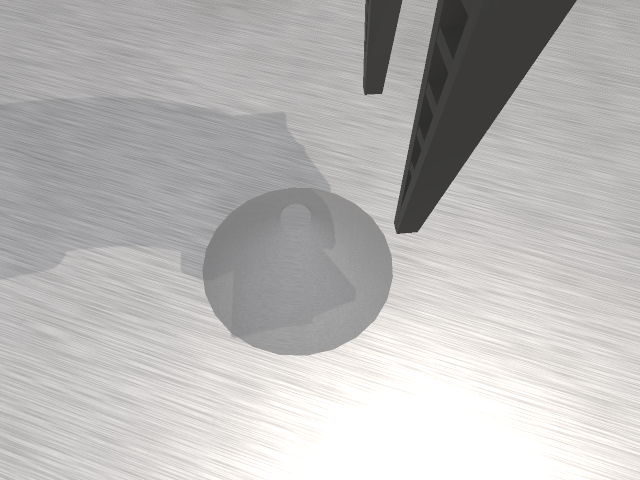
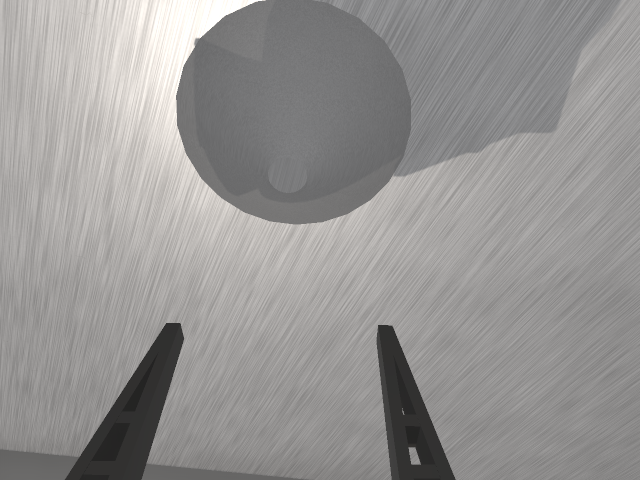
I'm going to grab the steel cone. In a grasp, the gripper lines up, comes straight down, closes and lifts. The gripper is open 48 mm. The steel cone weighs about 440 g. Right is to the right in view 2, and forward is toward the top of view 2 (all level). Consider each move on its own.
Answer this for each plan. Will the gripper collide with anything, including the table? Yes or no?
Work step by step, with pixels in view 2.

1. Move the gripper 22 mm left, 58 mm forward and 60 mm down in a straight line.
Path of the gripper's tip: (279, 332) to (206, 27)
Height above the table: 63 mm to 3 mm
After 52 mm, a finger hits the steel cone at (323, 149).
Answer: Yes

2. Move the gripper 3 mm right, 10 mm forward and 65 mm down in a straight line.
Path of the gripper's tip: (279, 332) to (301, 173)
Height above the table: 63 mm to -2 mm
After 55 mm, a finger hits the steel cone at (224, 185).
Answer: Yes
